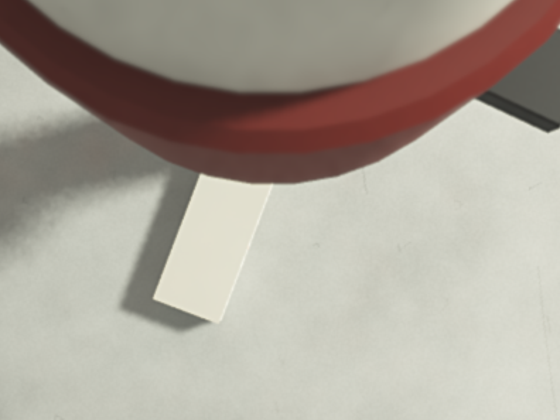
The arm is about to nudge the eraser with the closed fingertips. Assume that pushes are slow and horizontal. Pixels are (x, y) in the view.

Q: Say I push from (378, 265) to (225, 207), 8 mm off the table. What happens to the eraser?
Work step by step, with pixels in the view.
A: In the view, it goes mostly left.
The center of mass is at (218, 229).
The push's line passes above the center of mass.
Pushing left, above the center of mass, turns it counterclockwise.
Answer: It slides, and turns counterclockwise by about 40° (seen from above).
